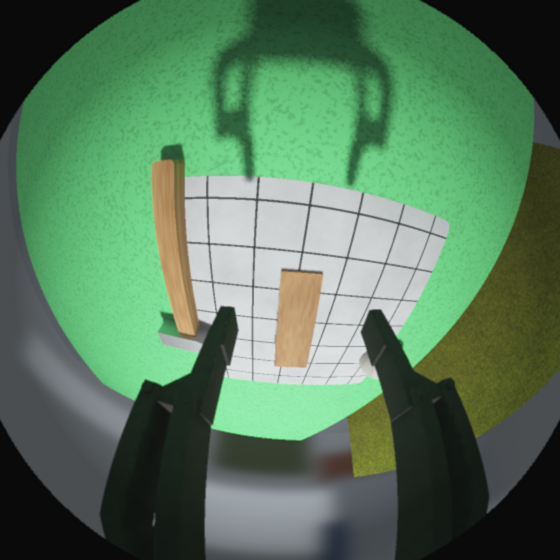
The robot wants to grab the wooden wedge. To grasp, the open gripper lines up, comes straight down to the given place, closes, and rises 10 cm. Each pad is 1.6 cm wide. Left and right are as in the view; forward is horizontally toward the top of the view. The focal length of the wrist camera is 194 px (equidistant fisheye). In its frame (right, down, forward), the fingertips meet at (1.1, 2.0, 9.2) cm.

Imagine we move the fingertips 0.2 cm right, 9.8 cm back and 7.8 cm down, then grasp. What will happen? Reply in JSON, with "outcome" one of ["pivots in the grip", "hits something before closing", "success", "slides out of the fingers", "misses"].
{"outcome": "success"}

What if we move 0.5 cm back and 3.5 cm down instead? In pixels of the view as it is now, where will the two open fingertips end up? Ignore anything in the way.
(249, 287) and (346, 290)

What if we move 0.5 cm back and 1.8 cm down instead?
(244, 302) and (353, 305)

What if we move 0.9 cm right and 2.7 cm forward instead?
(250, 271) and (396, 276)

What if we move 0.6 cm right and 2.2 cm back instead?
(253, 346) and (363, 346)

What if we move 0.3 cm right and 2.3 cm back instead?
(249, 347) and (358, 348)

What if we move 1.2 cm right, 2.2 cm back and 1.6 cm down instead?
(265, 326) and (364, 326)

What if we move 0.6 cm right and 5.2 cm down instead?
(260, 267) and (349, 270)

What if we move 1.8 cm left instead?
(203, 316) and (330, 322)
